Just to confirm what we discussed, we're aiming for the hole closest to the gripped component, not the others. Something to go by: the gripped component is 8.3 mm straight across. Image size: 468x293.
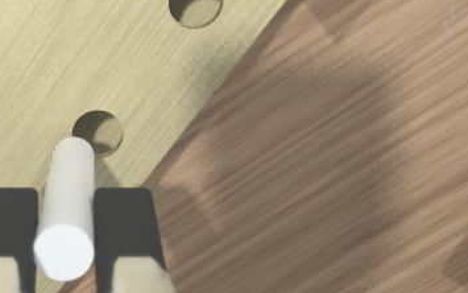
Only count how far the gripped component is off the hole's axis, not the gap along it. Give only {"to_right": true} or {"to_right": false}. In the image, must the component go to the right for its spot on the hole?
{"to_right": true}
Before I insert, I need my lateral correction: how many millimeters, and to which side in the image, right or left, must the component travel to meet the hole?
5.0 mm, right
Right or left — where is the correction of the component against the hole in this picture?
Right
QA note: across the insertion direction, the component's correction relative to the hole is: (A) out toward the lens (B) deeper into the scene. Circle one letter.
A
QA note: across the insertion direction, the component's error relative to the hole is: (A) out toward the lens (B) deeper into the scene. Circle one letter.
B
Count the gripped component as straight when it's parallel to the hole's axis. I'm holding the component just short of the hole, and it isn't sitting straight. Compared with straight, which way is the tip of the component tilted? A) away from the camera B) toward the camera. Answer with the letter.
A
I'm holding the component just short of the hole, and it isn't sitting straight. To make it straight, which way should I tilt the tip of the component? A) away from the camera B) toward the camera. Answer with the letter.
B
